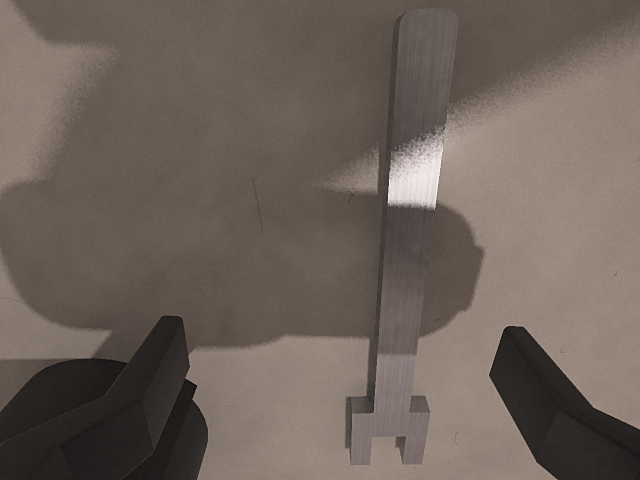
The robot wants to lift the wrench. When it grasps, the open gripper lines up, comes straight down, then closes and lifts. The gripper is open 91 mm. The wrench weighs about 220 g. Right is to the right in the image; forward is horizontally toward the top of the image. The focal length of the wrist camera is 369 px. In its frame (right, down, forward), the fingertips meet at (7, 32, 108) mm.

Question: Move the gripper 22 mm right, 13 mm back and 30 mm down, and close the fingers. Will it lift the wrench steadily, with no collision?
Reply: Yes.
